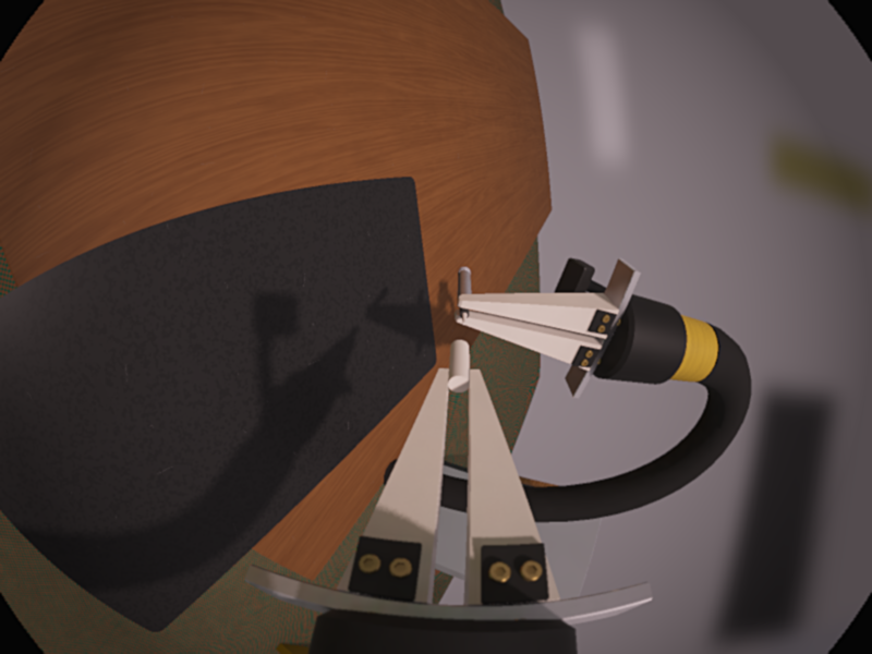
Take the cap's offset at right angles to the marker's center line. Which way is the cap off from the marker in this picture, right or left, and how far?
Left, 2.5 mm

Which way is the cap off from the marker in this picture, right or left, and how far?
Left, 2.5 mm

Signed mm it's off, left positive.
2.5 mm

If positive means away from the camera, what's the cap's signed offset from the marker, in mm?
+2.0 mm

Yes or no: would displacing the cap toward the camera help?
Yes

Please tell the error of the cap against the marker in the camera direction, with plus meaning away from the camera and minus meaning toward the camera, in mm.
+2.0 mm

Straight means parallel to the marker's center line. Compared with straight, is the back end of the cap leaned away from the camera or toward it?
Toward the camera
